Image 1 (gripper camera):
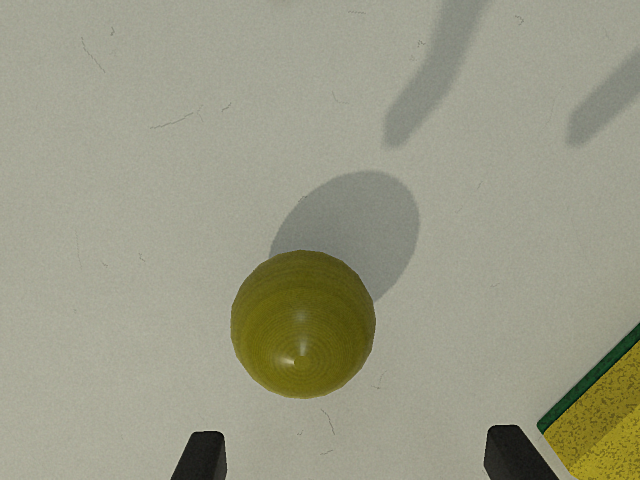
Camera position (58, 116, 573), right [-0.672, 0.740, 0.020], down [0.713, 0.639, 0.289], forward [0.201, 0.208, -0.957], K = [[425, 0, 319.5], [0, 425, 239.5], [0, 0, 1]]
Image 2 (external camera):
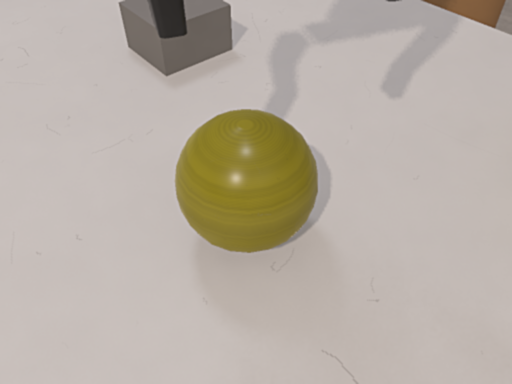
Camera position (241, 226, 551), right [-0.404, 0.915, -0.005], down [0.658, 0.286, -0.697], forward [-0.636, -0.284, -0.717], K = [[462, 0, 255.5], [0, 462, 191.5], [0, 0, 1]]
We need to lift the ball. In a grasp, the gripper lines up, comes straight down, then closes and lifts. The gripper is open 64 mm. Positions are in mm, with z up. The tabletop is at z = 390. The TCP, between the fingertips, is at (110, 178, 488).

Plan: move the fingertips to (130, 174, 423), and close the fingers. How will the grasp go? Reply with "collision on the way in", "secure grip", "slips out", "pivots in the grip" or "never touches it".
secure grip

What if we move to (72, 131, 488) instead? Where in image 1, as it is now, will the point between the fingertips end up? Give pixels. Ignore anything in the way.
(317, 216)

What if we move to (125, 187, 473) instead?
(337, 461)

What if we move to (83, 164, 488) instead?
(396, 346)

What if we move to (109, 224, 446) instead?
(437, 429)

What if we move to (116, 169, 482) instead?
(313, 431)

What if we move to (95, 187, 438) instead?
(389, 331)

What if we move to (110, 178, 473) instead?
(350, 410)
